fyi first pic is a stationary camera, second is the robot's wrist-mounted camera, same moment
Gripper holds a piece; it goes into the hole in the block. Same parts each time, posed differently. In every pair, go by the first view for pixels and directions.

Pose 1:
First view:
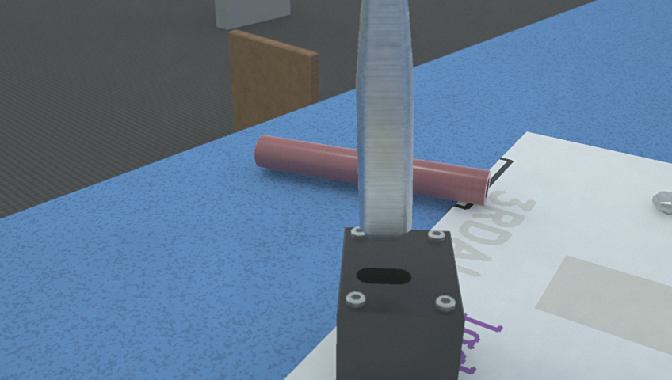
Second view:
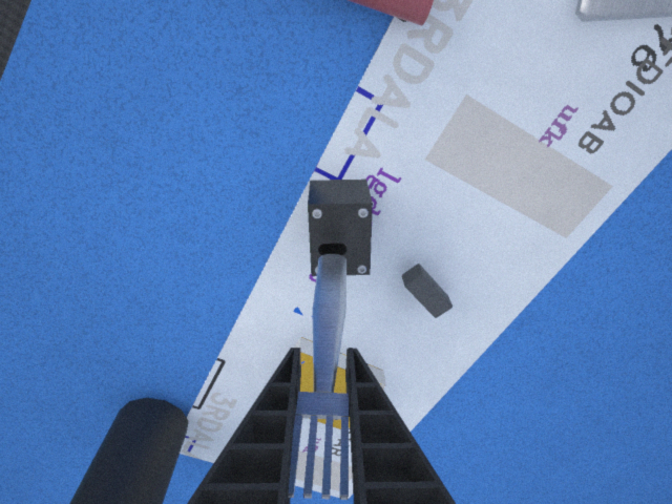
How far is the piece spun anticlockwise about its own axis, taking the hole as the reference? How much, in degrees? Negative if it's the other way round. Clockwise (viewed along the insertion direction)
-2
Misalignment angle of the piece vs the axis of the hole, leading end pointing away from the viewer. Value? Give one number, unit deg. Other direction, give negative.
0
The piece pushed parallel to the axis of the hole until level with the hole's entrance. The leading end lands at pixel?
(383, 272)
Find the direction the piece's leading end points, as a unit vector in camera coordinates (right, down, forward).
[0.04, 0.88, 0.47]

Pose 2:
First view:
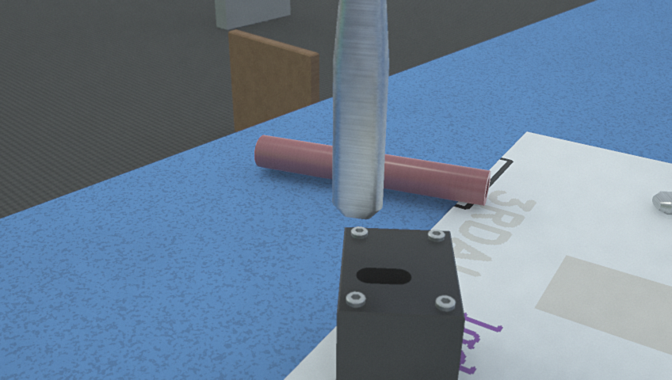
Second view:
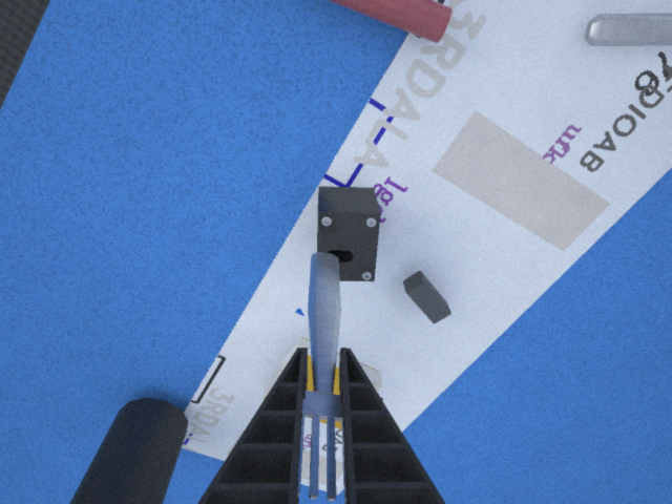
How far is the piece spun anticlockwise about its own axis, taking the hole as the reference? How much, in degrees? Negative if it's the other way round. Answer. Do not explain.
-11
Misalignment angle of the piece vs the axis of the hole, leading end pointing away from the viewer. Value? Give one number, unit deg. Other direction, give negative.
0
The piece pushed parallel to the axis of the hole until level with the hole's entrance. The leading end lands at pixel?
(355, 257)
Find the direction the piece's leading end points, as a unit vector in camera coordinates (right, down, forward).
[-0.01, 0.88, 0.47]

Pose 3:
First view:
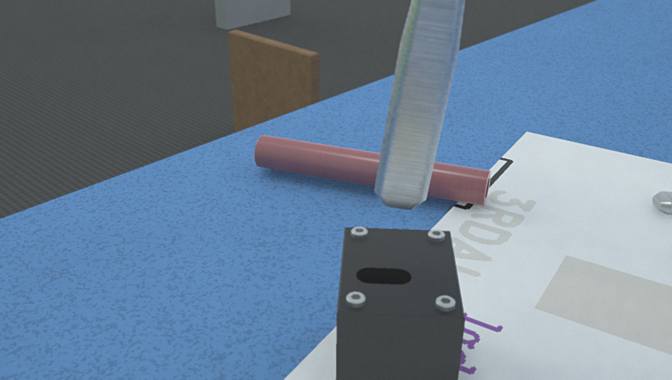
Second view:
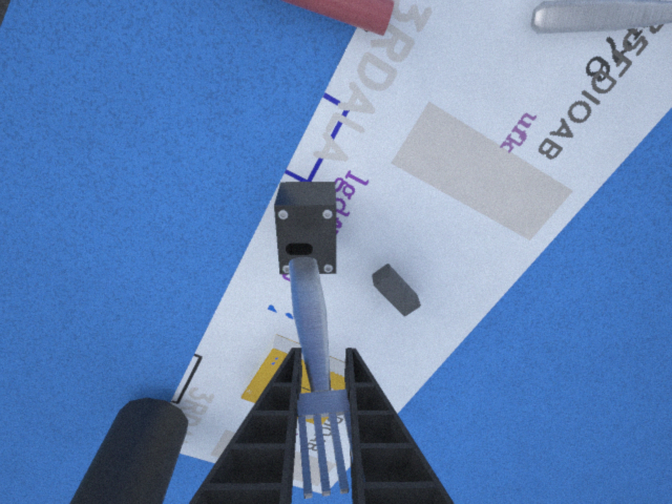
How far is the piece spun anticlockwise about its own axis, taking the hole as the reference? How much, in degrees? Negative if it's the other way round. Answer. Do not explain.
-2
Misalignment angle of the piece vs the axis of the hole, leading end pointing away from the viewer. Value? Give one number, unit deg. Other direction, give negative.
-1
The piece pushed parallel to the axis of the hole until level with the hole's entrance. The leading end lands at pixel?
(394, 267)
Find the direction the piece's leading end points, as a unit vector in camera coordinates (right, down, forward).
[-0.13, 0.88, 0.46]

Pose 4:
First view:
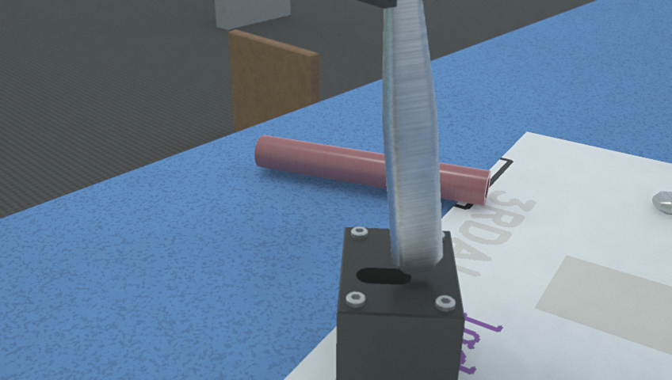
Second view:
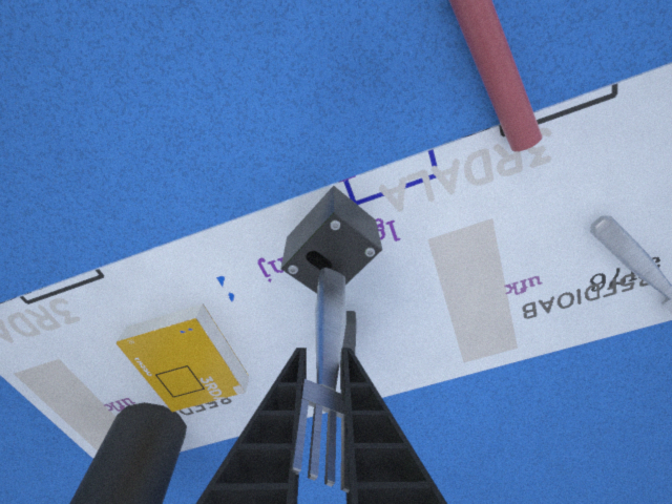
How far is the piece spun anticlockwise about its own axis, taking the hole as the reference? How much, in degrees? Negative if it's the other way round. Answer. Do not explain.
14
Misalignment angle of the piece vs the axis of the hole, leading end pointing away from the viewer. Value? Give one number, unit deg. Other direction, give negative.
-4
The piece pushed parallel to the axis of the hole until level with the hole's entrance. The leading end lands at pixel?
(417, 277)
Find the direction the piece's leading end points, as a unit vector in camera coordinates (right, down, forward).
[0.09, 0.92, 0.39]

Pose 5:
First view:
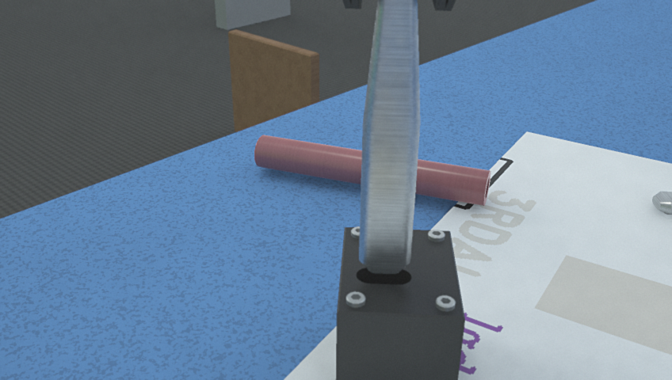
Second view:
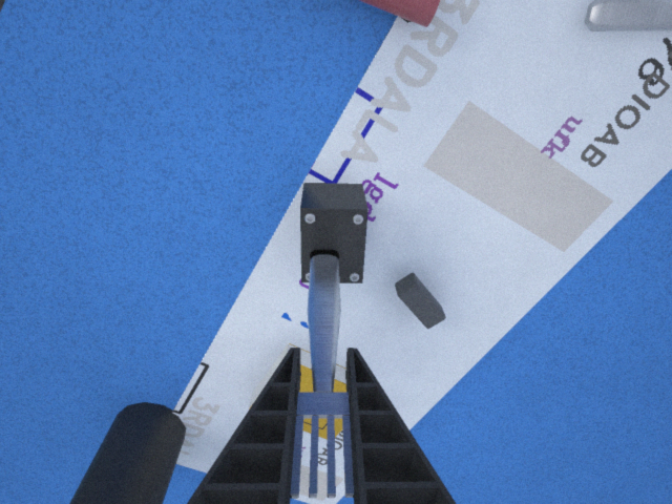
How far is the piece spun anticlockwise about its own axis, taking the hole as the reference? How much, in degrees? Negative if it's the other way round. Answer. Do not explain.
0
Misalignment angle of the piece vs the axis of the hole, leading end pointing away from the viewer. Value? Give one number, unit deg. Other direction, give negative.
0
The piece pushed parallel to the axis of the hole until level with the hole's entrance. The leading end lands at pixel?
(383, 275)
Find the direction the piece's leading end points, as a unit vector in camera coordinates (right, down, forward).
[-0.01, 0.88, 0.47]

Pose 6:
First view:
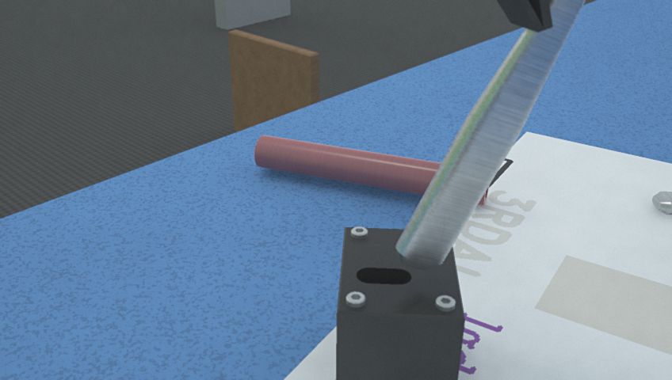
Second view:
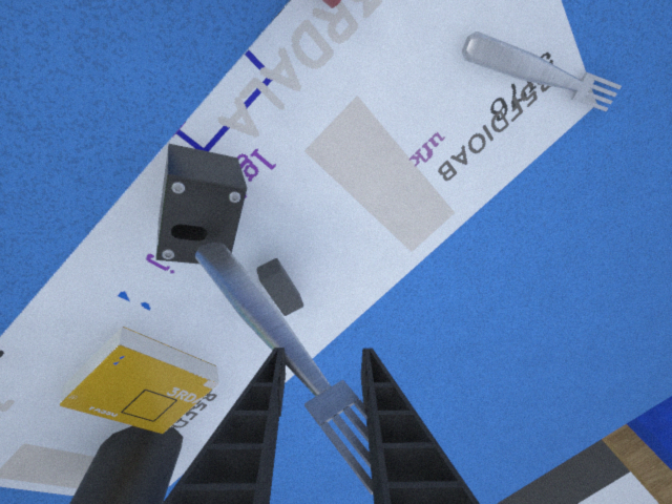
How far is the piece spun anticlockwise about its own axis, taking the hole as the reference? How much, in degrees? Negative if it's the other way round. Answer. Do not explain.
14
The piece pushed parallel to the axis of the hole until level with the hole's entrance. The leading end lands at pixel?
(412, 282)
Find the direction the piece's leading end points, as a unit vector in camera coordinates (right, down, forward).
[-0.38, 0.80, 0.46]
